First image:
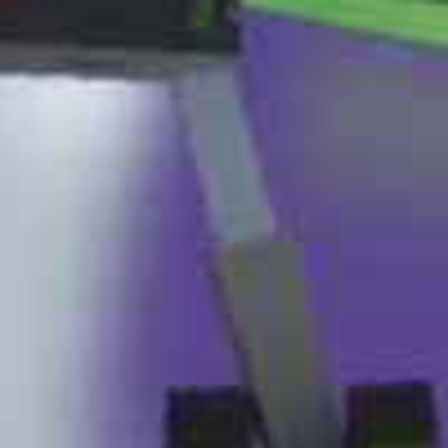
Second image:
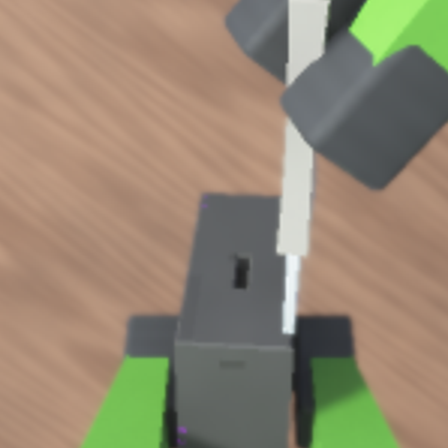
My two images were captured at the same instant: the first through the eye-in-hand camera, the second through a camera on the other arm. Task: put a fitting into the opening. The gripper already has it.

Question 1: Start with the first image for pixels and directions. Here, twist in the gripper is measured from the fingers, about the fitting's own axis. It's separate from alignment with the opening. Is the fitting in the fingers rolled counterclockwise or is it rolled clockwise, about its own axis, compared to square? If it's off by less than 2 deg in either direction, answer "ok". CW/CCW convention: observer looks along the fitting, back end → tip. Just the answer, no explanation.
clockwise
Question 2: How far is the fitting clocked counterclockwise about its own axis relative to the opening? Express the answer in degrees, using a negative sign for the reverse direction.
-5
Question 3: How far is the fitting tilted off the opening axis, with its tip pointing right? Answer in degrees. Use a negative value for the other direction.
-15
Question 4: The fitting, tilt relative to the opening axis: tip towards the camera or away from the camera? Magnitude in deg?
3 deg towards
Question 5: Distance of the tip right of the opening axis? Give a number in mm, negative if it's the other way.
10.2
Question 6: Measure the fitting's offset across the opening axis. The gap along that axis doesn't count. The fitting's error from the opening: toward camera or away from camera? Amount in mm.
Toward camera, 3.3 mm.
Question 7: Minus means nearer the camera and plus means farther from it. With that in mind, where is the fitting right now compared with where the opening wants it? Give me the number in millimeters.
-3.3 mm
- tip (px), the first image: [200, 74]
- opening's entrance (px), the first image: [86, 64]
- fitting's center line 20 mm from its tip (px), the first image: [261, 290]
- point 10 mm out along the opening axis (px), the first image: [88, 172]
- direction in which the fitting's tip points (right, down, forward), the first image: [-0.27, -0.96, 0.02]
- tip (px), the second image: [290, 312]
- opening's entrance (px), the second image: [243, 271]
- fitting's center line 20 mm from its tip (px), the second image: [299, 188]
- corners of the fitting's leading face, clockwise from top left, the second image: [289, 290], [298, 291], [292, 334], [283, 333]
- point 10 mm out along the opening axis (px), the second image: [243, 200]
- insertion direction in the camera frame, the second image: [-0.01, 0.83, 0.55]
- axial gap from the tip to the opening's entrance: 1.8 mm
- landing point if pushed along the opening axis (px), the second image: [290, 324]
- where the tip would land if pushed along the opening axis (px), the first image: [200, 54]
